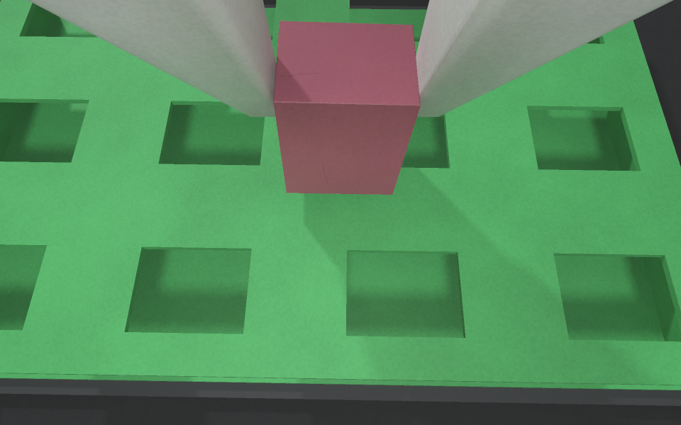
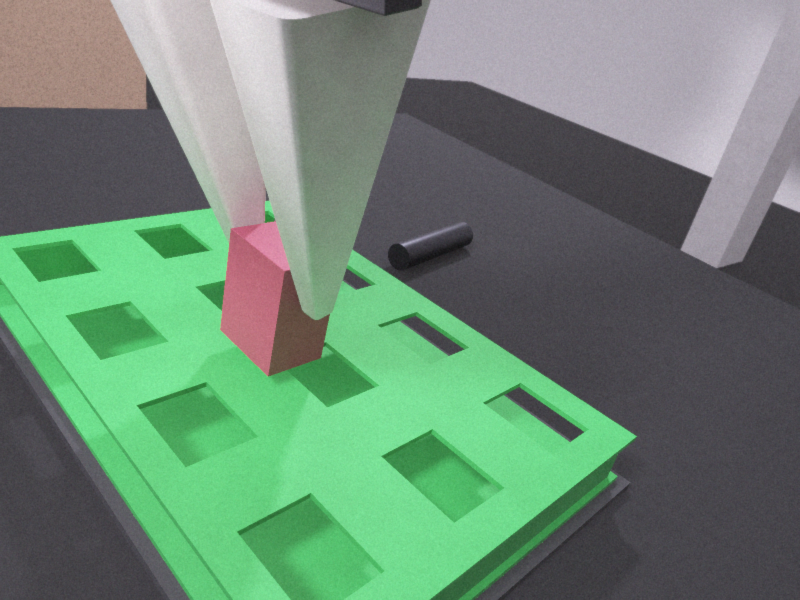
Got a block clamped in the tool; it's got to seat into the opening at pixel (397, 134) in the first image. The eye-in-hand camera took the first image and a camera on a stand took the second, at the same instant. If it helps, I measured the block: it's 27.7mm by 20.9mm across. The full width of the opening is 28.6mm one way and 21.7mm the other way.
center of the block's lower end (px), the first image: (339, 159)
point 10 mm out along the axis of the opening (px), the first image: (401, 114)
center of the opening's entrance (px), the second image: (326, 372)
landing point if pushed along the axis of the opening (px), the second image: (269, 356)
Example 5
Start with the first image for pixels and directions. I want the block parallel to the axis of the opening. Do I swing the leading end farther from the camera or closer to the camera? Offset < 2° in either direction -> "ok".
ok
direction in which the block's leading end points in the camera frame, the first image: [-0.04, 0.42, 0.90]
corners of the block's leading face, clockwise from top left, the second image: (220, 330), (272, 315), (321, 358), (267, 377)
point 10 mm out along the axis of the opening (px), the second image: (330, 347)
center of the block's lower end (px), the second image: (270, 344)
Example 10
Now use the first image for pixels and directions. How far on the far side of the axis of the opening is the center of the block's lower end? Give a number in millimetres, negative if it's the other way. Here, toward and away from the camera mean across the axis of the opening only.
-13
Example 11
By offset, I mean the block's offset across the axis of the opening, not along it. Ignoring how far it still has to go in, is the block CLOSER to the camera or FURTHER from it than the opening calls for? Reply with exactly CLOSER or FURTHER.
CLOSER
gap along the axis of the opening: 5 mm
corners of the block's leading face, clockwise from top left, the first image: (290, 126), (388, 129), (392, 195), (286, 193)
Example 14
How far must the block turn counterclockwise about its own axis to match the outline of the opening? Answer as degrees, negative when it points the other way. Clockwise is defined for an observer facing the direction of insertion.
-1
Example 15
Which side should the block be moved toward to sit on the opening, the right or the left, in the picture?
right
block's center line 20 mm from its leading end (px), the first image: (343, 114)
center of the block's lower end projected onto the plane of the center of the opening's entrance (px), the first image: (339, 168)
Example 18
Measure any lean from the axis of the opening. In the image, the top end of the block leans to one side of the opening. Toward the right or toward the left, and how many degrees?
Toward the right, 2°
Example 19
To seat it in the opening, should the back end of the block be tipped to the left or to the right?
left
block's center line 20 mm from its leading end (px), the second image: (278, 292)
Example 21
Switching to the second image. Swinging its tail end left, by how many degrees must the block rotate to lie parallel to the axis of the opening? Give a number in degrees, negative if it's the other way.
2
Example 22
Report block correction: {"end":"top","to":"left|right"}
{"end":"top","to":"left"}
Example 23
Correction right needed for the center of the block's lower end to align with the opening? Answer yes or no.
yes
